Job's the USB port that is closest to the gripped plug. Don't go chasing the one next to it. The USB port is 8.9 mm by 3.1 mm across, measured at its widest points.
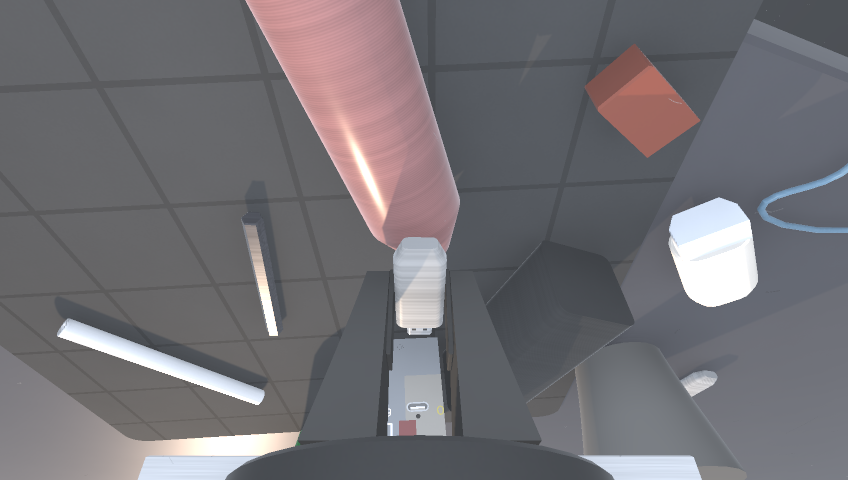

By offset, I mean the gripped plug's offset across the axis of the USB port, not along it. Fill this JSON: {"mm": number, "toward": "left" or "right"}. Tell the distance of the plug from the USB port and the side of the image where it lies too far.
{"mm": 0.7, "toward": "right"}
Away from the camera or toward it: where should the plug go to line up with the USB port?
Away from it
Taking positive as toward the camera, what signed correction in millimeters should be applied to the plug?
-2.5 mm
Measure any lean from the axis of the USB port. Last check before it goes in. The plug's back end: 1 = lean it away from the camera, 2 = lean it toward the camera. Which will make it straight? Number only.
2
